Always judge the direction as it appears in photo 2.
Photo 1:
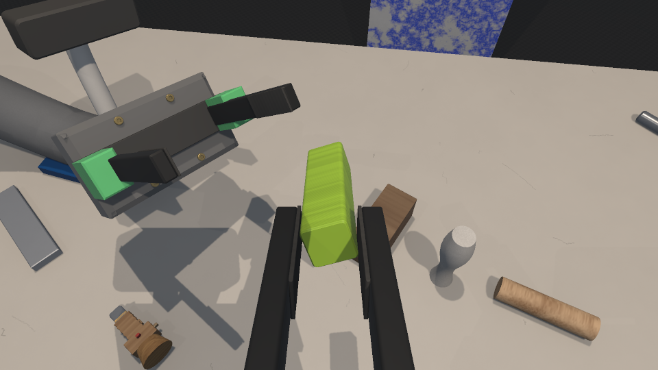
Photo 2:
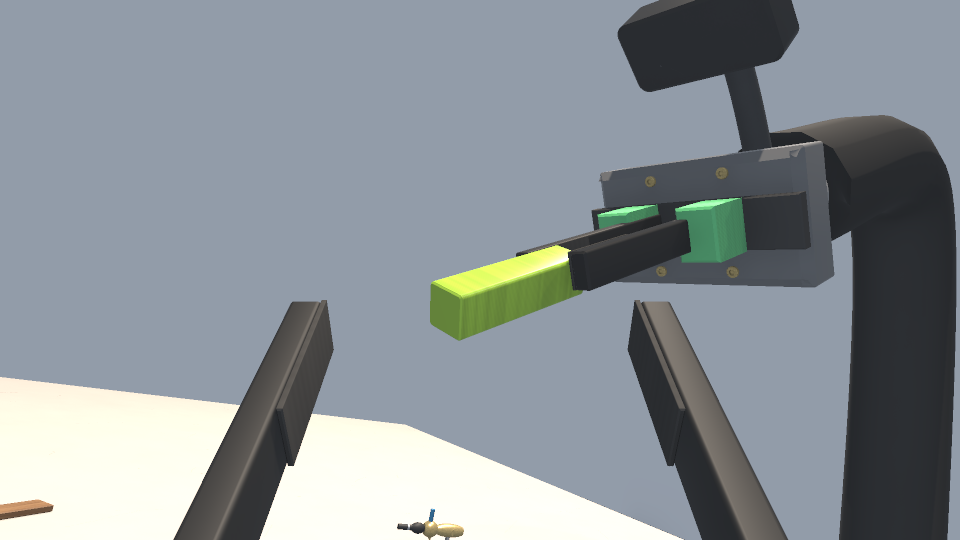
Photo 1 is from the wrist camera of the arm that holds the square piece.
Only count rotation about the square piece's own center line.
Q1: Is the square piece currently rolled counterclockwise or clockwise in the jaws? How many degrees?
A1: 18° clockwise
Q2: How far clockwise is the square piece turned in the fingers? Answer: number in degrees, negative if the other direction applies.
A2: 18
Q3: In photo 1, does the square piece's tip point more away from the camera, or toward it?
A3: away
